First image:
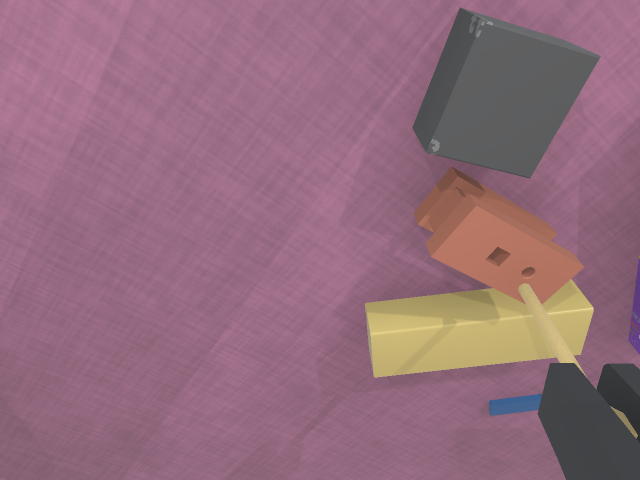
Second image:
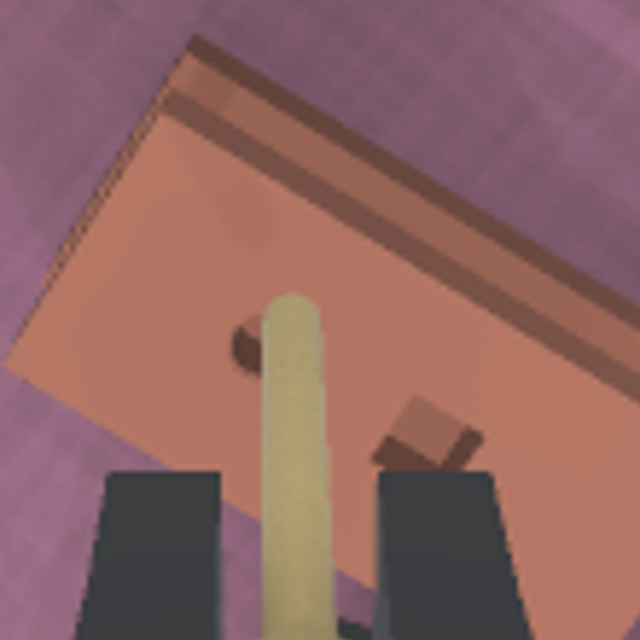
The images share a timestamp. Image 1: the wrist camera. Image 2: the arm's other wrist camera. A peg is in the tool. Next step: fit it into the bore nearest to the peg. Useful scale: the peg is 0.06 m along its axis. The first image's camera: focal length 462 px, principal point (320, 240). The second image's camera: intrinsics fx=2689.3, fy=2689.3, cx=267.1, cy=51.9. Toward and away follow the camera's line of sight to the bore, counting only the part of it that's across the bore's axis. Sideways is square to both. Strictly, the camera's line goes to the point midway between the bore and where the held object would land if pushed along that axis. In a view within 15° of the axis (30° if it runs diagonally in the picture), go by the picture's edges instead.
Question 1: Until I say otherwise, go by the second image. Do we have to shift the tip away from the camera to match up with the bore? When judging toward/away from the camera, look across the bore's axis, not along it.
yes
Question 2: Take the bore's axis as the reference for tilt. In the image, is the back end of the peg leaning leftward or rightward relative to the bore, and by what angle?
Rightward, 4°
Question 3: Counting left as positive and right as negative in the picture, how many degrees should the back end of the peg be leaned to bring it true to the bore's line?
4°
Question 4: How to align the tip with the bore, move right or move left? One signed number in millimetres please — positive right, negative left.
-1.8
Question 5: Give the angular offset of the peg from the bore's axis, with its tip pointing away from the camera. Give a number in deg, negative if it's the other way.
-3
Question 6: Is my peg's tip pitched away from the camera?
No.
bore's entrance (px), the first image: (528, 273)
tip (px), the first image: (524, 288)
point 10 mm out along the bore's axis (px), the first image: (541, 292)
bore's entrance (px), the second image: (261, 347)
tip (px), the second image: (292, 321)
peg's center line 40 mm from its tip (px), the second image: (298, 584)
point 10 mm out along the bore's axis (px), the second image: (252, 393)
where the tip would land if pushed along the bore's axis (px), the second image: (294, 304)
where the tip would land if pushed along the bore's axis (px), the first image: (519, 280)
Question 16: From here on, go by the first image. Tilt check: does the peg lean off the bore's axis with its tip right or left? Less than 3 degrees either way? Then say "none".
none
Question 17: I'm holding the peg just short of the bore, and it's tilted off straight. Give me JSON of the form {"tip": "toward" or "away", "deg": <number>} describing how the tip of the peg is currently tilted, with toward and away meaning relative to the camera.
{"tip": "away", "deg": 5}
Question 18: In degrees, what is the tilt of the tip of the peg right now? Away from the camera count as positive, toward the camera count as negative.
+5°
